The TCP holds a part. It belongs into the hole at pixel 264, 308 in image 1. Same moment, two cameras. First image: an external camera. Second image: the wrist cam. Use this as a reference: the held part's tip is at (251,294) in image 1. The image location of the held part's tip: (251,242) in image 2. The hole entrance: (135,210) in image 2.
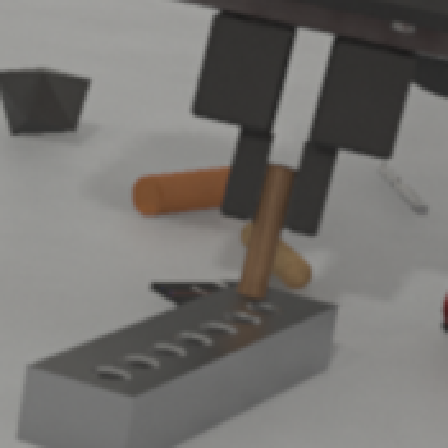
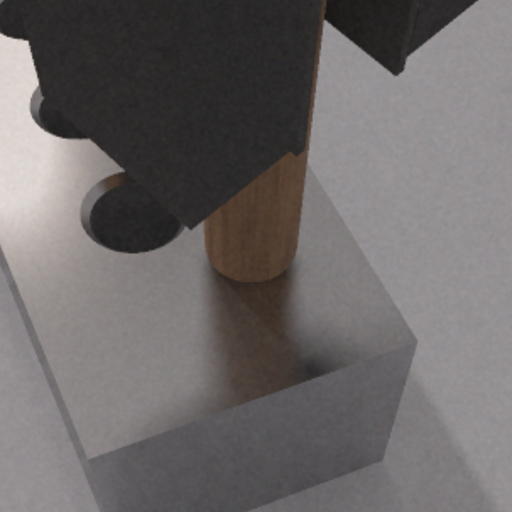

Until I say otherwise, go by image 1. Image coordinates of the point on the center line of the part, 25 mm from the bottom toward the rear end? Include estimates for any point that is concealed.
(277,185)
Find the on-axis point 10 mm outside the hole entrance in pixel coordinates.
(271,264)
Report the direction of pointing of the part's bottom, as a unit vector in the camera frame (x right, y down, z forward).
[-0.20, 0.96, 0.18]
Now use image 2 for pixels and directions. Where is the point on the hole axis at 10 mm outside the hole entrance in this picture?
(116,81)
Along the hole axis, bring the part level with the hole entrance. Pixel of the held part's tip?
(250,248)
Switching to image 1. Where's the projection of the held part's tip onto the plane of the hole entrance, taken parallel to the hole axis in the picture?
(250,296)
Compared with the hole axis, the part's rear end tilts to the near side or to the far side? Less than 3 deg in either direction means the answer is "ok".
Far side
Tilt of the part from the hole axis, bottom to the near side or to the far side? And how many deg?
Near side, 5 deg
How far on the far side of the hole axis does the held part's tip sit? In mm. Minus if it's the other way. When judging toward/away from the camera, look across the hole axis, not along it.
+8.3
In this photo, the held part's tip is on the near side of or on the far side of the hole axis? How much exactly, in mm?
Far side, 8.3 mm
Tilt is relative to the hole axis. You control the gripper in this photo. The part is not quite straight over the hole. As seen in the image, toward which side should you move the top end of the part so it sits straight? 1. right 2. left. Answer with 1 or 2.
2
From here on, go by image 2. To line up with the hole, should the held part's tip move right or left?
Left
